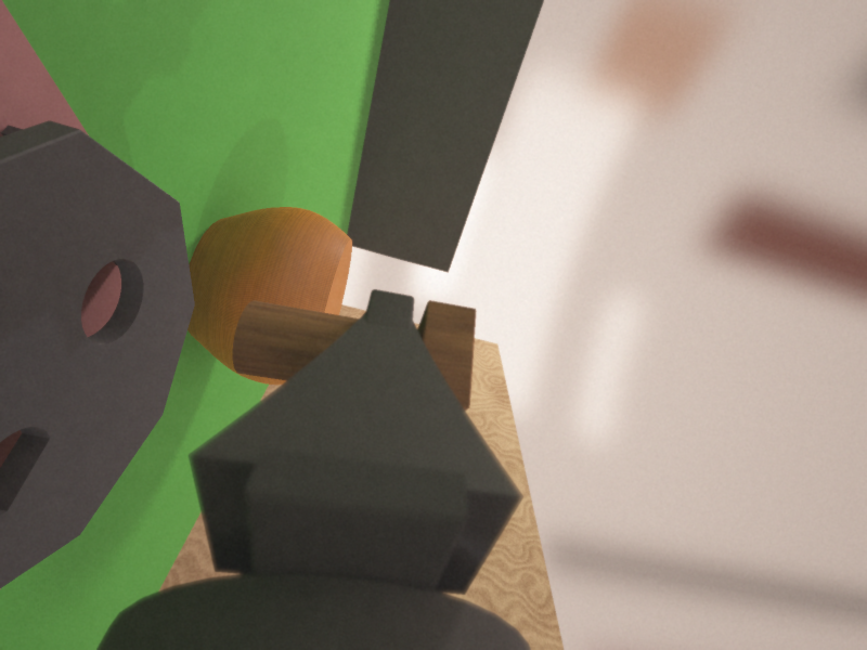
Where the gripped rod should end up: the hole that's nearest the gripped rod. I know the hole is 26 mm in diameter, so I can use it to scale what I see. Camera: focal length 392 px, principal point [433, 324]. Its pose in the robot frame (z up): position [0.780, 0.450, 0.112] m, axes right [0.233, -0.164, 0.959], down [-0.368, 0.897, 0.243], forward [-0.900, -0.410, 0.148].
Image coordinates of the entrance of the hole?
[115, 301]
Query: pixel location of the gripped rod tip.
[248, 336]
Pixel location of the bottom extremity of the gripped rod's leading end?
[240, 373]
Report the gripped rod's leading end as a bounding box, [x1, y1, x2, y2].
[232, 300, 261, 373]
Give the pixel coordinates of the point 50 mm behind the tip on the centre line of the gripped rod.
[409, 362]
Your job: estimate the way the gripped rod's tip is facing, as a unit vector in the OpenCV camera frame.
[-0.98, -0.17, -0.12]
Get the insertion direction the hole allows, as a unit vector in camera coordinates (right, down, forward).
[-0.96, -0.24, -0.15]
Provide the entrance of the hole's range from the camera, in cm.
15.0 cm
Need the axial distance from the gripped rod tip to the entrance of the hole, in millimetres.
39 mm
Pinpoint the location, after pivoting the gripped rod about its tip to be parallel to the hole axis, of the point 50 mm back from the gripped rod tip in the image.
[406, 373]
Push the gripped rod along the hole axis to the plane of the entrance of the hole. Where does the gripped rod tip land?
[110, 304]
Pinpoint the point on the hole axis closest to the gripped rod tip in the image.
[251, 333]
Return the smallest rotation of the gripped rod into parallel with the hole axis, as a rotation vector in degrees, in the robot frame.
[-3, -3, 0]
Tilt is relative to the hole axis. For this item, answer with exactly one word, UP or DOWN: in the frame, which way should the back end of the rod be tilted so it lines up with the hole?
DOWN
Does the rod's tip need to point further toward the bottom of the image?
No
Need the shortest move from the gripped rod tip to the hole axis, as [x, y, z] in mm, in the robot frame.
[-1.3, -1.7, 0.0]
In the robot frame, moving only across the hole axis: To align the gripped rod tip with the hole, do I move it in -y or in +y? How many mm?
-y, 2 mm
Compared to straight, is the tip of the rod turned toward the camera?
No
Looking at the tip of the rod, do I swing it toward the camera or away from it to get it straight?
Toward
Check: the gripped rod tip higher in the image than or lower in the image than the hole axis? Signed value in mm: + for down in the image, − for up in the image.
1
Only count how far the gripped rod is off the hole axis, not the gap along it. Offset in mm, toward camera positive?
2 mm
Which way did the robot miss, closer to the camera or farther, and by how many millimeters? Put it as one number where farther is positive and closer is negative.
-2 mm
